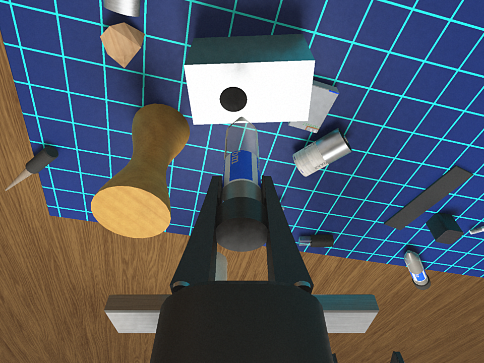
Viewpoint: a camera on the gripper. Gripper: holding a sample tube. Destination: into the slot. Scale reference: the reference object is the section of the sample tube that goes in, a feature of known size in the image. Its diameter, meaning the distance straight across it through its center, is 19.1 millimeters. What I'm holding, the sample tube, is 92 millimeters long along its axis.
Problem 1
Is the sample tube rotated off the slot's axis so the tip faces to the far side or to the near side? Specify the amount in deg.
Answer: 0.0°
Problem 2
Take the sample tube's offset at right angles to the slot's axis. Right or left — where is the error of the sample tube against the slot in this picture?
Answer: Right
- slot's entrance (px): (233, 99)
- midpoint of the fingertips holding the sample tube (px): (241, 184)
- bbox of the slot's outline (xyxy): [219, 86, 247, 112]
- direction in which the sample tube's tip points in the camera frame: [0.00, -0.67, 0.75]
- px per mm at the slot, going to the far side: 1.3
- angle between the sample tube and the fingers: 0.0°
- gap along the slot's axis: 26.4 mm
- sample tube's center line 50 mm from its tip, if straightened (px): (241, 170)
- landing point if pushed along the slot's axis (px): (241, 100)
